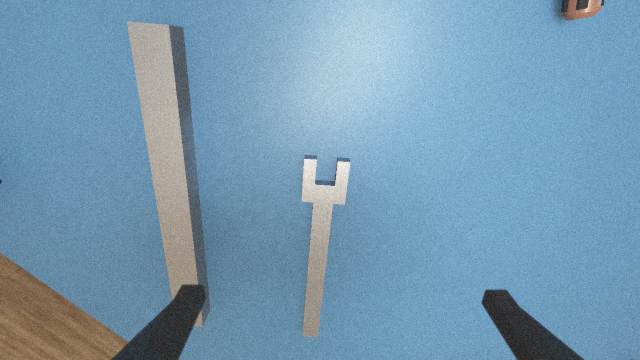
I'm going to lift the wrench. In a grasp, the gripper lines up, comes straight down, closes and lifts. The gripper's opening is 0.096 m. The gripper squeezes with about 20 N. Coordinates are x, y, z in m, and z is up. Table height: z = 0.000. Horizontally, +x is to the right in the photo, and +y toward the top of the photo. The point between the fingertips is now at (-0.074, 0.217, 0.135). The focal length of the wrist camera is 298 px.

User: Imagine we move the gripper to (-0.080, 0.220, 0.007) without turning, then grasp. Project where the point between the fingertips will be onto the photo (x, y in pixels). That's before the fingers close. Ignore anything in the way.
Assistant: (323, 158)

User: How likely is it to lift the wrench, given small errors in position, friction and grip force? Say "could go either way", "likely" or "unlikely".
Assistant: could go either way
